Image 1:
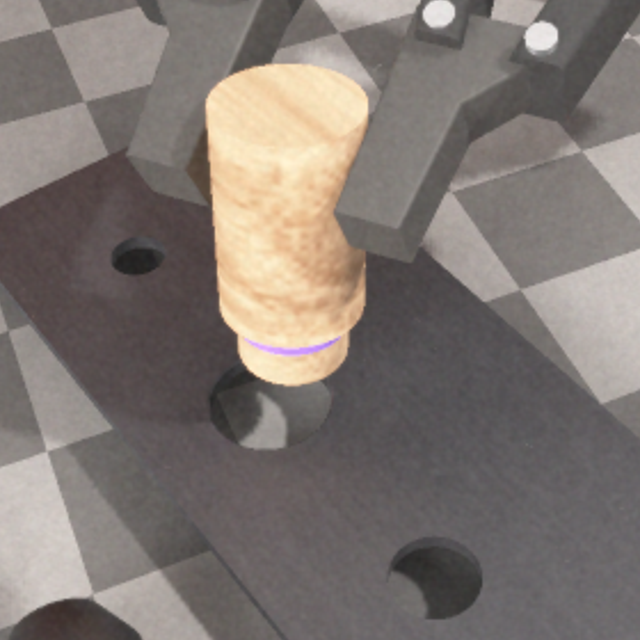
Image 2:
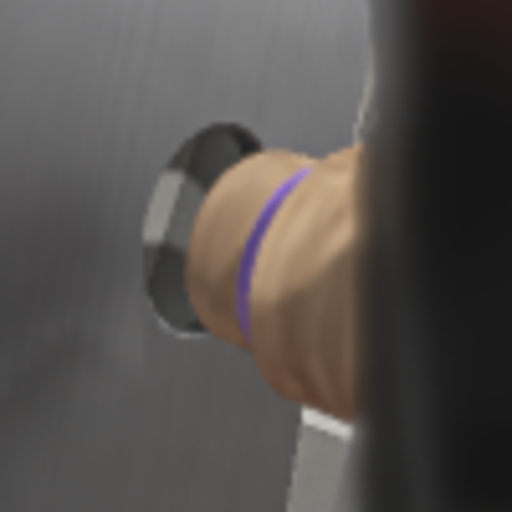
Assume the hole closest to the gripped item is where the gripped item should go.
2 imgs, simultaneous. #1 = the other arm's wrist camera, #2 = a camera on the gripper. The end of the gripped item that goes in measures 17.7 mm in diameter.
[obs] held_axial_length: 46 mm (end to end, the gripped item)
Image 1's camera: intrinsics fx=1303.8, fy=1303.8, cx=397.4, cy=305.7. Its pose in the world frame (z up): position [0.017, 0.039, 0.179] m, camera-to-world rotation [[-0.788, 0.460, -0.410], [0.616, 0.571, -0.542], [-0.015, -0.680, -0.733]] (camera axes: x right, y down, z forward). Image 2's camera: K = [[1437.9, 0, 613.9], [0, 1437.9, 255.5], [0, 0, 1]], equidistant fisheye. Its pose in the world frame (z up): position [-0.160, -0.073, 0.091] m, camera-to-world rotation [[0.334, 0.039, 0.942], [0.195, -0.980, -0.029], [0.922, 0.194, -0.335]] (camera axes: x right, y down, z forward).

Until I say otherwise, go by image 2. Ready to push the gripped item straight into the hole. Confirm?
No. Swing the gripped item's rear end 5 deg toward the top of the picture and 7 deg to the far side, pivoting on its tip. Move the gripped item 5.4 mm to the far side. Then slide it straight in.
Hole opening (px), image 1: (270, 399)
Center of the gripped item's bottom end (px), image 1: (293, 349)
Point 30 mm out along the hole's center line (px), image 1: (253, 272)
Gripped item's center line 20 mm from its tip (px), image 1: (291, 251)
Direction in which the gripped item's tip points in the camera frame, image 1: [-0.03, 0.77, 0.63]
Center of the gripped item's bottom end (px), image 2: (253, 245)
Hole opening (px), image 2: (212, 231)
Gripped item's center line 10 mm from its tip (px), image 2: (337, 275)
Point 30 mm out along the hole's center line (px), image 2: (491, 296)
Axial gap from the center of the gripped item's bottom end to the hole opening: 8.6 mm
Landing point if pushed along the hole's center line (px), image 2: (178, 227)
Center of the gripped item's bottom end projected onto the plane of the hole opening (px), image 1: (297, 383)
